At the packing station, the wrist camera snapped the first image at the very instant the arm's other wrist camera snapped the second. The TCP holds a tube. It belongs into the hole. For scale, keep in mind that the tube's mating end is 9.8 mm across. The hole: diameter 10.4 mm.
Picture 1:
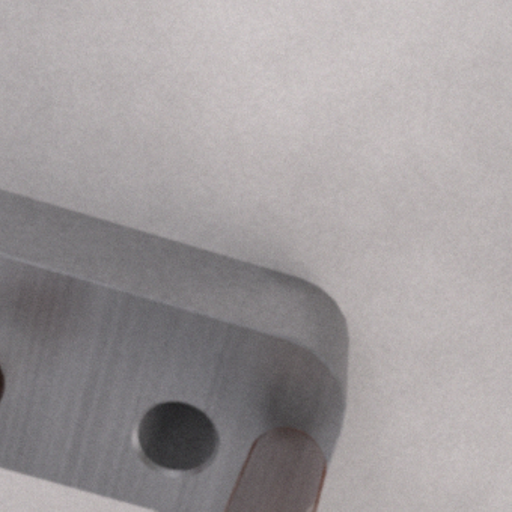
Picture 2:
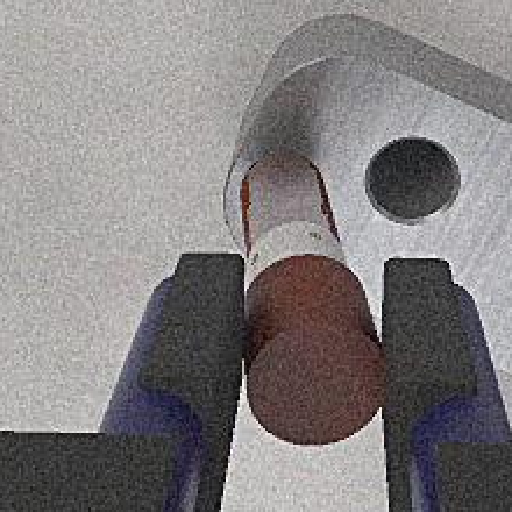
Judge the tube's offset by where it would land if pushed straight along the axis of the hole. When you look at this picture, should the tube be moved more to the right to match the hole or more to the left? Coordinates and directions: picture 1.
left
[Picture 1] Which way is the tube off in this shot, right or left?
It's off to the right.
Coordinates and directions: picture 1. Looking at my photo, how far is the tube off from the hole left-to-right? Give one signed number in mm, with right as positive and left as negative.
+14 mm
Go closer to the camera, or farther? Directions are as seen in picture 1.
Farther.
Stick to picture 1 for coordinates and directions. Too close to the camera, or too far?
Too close.
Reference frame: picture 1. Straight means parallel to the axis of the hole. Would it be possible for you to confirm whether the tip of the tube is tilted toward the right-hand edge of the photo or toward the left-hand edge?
It is tilted toward the right-hand edge.
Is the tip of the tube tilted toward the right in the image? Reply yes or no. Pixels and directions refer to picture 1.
yes
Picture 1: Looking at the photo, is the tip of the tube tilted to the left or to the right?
To the right.
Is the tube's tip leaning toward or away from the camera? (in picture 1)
It's leaning toward the camera.
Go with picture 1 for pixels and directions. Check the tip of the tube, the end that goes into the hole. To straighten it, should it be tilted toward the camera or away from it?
Away from it
